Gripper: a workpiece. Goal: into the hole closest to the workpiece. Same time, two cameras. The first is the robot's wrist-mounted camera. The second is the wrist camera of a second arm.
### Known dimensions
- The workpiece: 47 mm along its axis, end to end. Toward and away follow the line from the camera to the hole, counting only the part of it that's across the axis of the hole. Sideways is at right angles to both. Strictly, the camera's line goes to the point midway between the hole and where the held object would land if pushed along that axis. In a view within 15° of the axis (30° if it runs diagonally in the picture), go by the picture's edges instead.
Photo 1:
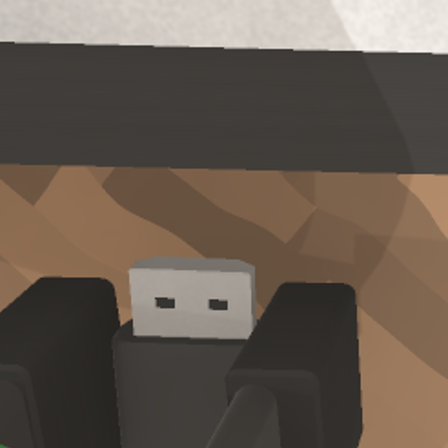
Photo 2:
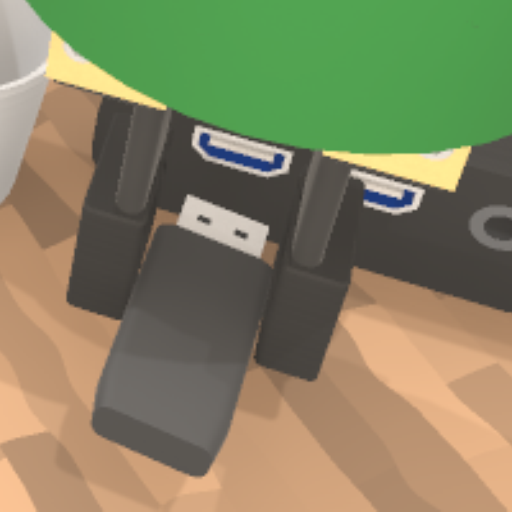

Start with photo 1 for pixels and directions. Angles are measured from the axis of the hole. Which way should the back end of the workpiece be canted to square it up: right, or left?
It should be canted right.
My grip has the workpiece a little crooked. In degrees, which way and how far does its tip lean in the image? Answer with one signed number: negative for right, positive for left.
-3°
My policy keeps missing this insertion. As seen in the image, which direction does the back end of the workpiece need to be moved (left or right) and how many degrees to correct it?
Right, 3 degrees
